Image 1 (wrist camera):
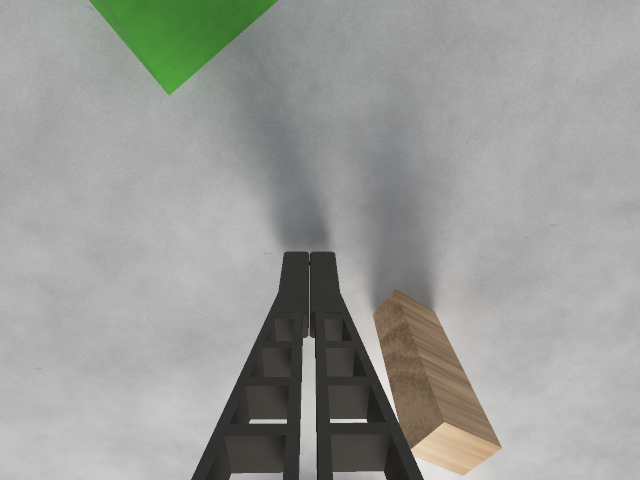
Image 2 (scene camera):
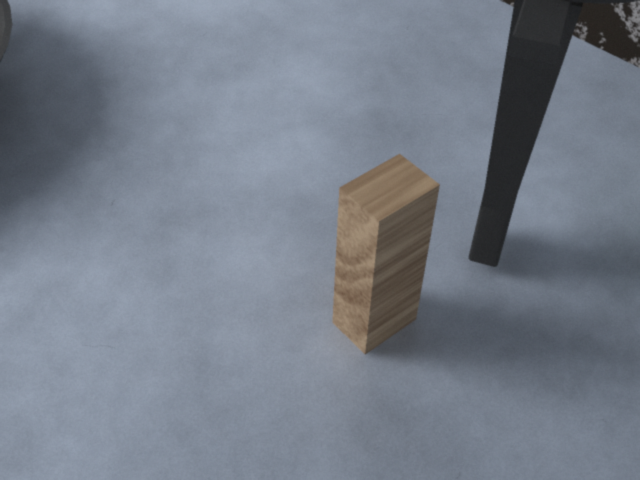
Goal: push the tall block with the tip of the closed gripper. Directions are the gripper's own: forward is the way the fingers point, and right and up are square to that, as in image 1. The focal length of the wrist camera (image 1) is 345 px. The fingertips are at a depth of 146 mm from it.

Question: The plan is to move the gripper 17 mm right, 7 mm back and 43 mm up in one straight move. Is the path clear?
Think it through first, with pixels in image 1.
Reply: Path of the gripper's tip: [309, 262] to [359, 167]
Height above the table: 5 mm to 12 mm
Nothing is in the way.
Answer: Yes.

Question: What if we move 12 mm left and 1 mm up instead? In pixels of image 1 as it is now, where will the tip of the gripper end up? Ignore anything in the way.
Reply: [282, 260]

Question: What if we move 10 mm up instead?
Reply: [309, 240]

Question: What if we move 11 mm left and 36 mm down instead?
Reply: [286, 328]
